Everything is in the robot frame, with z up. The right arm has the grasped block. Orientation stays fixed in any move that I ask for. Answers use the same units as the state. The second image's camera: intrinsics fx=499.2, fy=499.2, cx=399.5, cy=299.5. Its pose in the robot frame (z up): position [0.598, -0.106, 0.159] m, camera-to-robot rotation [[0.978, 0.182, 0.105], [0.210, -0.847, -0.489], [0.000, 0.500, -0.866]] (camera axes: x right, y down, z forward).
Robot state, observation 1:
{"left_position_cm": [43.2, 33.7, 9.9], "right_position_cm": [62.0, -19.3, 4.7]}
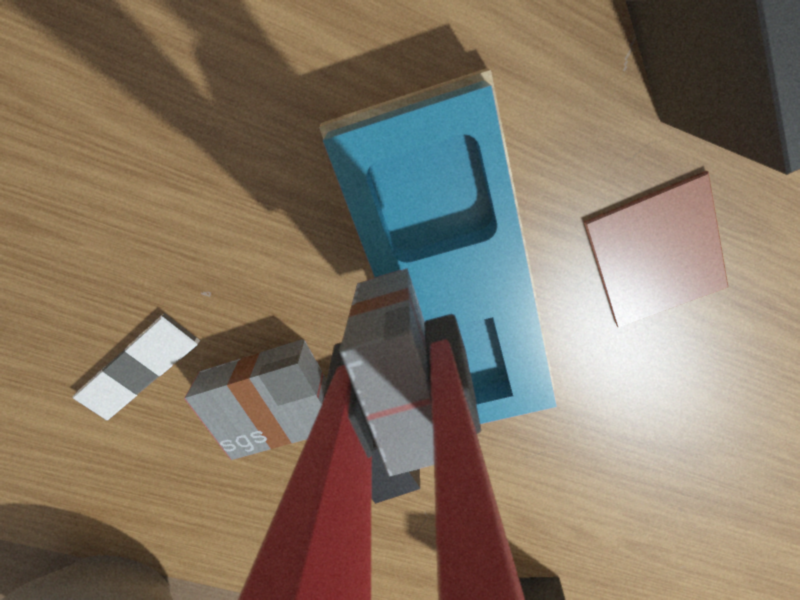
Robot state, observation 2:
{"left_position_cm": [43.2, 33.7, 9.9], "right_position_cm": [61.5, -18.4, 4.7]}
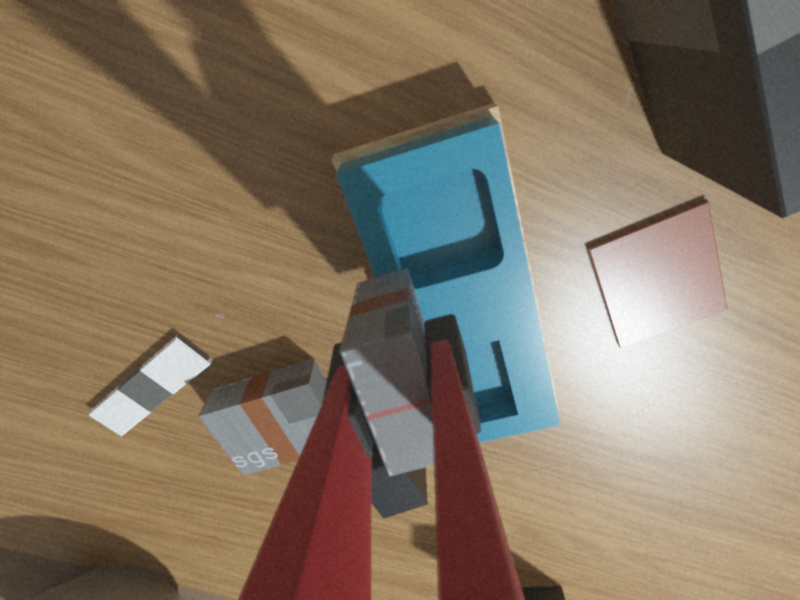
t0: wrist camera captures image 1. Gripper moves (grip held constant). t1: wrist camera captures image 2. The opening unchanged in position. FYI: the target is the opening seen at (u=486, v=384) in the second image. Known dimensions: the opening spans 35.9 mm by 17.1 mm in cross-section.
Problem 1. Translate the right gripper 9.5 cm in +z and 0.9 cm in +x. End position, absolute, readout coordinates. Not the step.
[62.4, -18.4, 14.2]
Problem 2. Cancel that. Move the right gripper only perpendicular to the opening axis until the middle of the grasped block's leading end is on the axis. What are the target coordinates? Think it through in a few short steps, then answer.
Now at [61.5, -18.4, 4.7]
Move by [3.7, -2.5, 0.0]
x: 61.5 + 3.7 = 65.2
y: -18.4 - 2.5 = -20.9
z: 4.7 + 0.0 = 4.7
=> [65.2, -20.9, 4.7]
